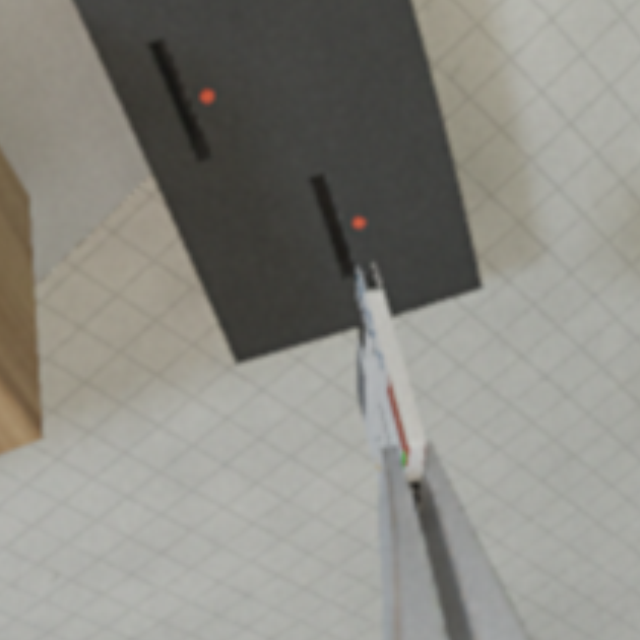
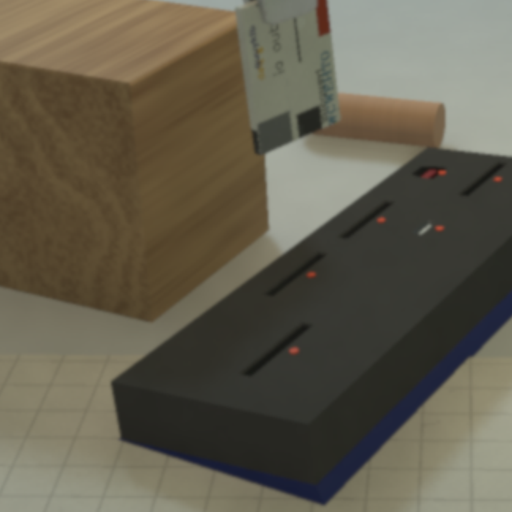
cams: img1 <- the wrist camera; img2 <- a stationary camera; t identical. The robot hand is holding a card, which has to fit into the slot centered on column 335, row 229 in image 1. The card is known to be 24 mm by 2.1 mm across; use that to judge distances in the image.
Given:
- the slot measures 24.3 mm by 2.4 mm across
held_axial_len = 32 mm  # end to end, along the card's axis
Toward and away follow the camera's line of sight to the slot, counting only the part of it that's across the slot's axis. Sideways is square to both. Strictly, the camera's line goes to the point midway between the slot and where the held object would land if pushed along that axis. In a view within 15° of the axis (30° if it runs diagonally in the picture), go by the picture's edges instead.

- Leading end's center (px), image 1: (364, 328)
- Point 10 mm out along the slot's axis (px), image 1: (344, 264)
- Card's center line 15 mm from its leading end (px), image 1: (385, 406)
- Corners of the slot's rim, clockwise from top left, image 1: (310, 179), (324, 174), (357, 276), (344, 280)
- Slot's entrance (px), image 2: (277, 348)
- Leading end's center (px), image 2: (298, 137)
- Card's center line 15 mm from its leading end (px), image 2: (290, 71)
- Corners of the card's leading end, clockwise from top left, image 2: (254, 154), (334, 119), (340, 120), (261, 156)
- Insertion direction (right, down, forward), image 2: [0.08, 0.91, 0.40]
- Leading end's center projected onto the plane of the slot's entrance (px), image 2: (319, 316)
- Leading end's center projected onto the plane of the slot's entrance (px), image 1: (316, 156)
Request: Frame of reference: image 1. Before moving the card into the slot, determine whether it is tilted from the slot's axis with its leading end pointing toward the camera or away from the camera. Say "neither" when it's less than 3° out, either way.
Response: neither
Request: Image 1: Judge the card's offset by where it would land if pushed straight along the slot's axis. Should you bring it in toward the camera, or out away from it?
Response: Out away from it
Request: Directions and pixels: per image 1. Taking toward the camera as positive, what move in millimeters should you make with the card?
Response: -16 mm
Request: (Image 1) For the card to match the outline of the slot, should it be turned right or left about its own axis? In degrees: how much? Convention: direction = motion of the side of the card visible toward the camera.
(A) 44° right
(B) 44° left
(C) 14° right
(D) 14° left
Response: D
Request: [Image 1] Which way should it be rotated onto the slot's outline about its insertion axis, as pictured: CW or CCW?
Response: CCW
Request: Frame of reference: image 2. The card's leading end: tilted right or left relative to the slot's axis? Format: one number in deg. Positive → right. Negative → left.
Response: 0
